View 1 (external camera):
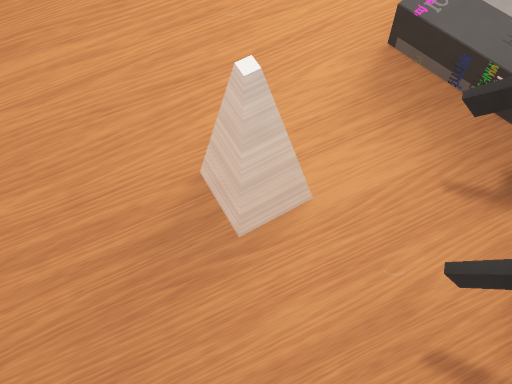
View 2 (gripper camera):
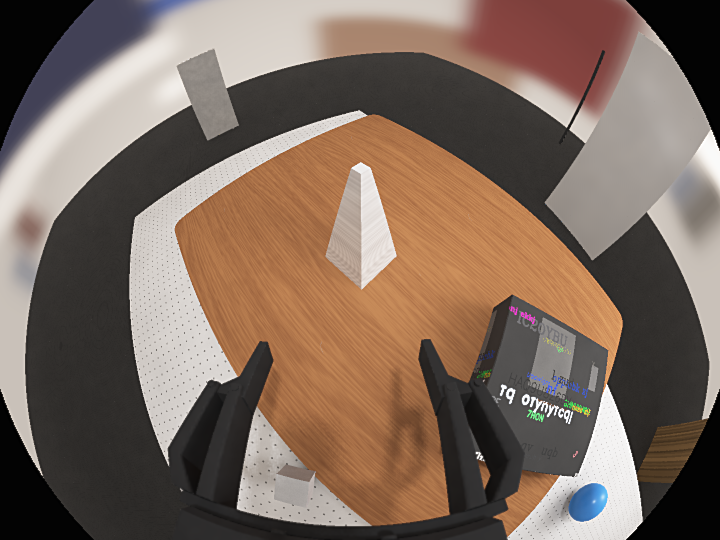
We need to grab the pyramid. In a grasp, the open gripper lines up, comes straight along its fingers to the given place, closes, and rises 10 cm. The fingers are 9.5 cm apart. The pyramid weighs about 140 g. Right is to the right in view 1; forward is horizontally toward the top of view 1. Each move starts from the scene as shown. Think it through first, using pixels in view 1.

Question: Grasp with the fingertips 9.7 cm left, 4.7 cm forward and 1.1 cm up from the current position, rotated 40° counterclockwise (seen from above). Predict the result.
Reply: Open fingertips: (232, 39) and (312, 167)
Their height above the table: 8.7 cm
Way in: clear.
The fingers overlap it by 0.5 cm from their tips.
Width at the pads: 2.1 cm
Once gripped, the pads press on it about 20° from head-on.
Weight: about 140 g
Center of mass: (253, 157)
The pads can hold that.
Answer: It's held firmly, and lifts cleanly.

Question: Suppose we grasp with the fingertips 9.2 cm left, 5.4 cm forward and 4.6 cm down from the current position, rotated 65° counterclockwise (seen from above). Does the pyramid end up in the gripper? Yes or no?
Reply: Open fingertips: (221, 106) and (339, 185)
Their height above the table: 3.1 cm
Way in: clear.
The fingers overlap it by 1.4 cm from their tips.
They meet a corner or a slope.
That's too steep for friction to hold.
Answer: No

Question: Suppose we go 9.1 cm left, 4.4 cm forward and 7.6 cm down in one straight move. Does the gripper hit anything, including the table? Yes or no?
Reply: Path of the gripper's tip: (461, 182) to (279, 180)
Height above the table: 7.7 cm to 0.1 cm
After 11.7 cm, a finger hits the table at (281, 252).
Answer: Yes

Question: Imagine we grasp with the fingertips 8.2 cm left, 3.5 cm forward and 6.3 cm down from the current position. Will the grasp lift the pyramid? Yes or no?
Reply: Open fingertips: (276, 250) and (309, 124)
Their height above the table: 1.4 cm
Way in: clear.
The fingers overlap it by 1.3 cm from their tips.
They meet a corner or a slope.
That's too steep for friction to hold.
Answer: No
